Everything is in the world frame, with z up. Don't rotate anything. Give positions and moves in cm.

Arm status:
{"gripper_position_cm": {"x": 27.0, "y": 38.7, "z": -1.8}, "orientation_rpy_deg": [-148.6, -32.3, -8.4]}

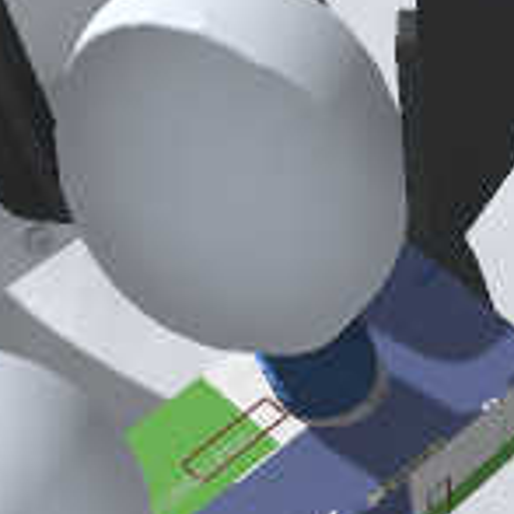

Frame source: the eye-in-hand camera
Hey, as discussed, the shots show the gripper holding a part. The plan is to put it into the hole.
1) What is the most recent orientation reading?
[-148.6, -32.3, -8.4]
